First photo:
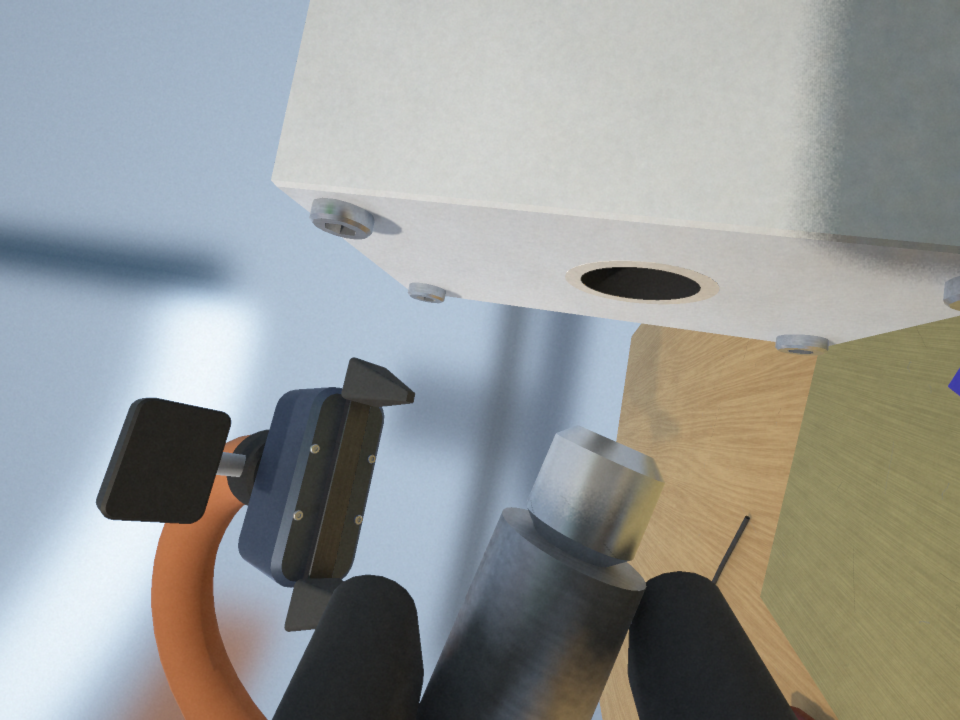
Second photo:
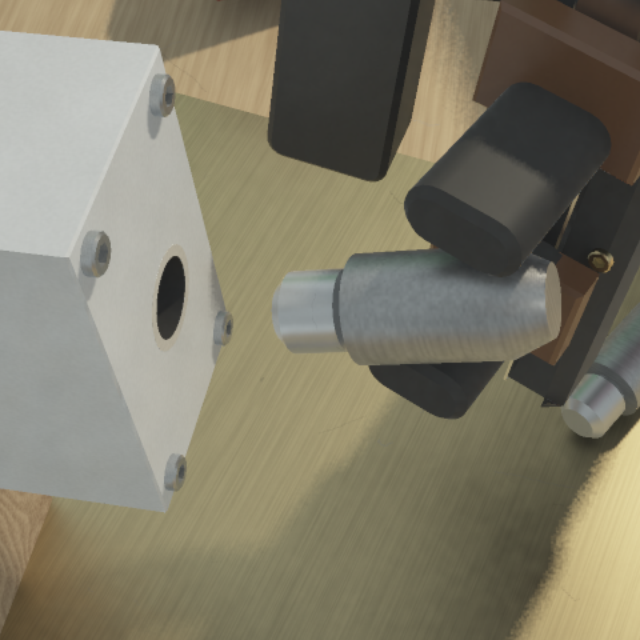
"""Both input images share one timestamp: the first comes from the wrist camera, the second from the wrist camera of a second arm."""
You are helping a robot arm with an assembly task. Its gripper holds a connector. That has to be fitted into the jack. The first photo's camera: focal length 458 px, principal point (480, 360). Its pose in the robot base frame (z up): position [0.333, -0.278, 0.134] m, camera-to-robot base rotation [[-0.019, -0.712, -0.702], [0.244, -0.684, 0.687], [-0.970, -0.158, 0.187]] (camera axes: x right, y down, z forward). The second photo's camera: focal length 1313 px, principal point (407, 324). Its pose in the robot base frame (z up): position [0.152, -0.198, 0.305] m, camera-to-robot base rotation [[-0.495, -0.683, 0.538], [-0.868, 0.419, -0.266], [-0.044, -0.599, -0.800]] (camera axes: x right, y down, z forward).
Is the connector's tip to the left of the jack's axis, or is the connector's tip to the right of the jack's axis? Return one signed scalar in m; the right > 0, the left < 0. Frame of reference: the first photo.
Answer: 0.0001
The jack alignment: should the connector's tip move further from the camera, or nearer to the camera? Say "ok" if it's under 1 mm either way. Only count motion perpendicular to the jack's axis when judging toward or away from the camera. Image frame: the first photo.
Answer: ok
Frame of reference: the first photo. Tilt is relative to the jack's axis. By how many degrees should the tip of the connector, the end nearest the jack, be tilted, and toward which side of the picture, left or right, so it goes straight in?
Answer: 13.5° to the left
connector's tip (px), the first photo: (615, 441)
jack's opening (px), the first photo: (638, 285)
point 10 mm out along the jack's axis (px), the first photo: (626, 360)
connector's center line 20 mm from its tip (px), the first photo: (552, 589)
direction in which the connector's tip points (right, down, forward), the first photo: [0.40, -0.91, 0.04]
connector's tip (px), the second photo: (283, 313)
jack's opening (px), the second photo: (170, 297)
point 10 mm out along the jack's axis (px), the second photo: (226, 304)
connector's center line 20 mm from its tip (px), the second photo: (393, 307)
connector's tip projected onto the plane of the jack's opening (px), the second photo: (170, 299)
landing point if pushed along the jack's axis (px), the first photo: (639, 285)
